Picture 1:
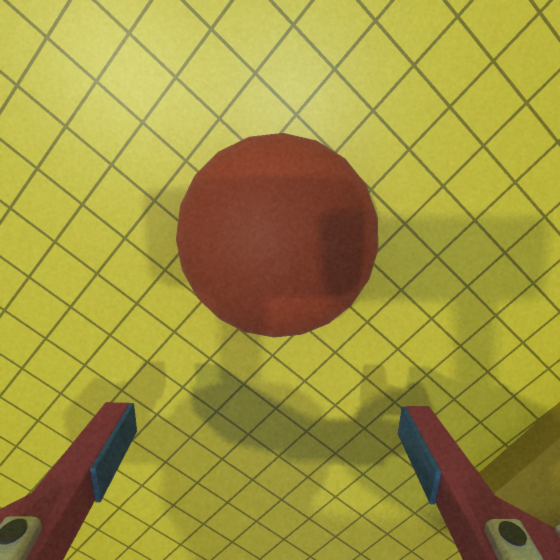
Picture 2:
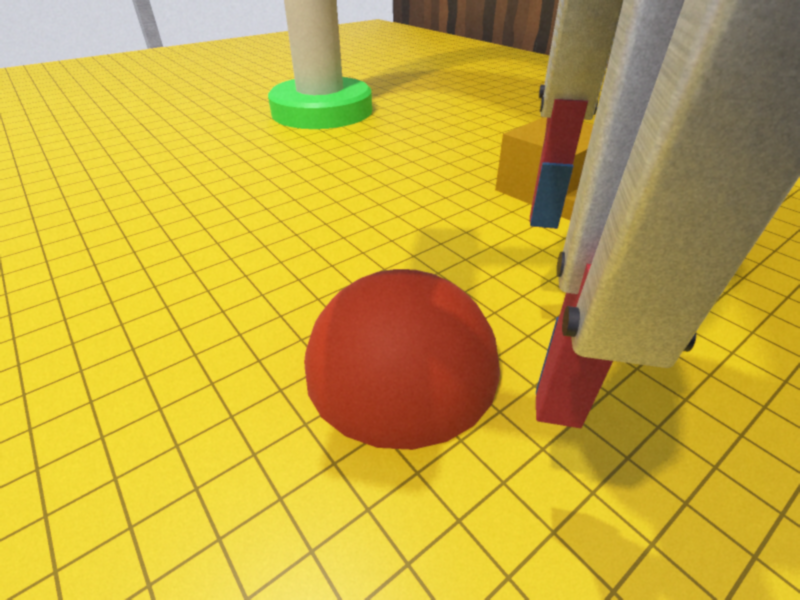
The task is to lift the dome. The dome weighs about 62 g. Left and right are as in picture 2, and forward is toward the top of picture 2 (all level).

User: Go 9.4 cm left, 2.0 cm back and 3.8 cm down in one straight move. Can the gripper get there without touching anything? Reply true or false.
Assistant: false
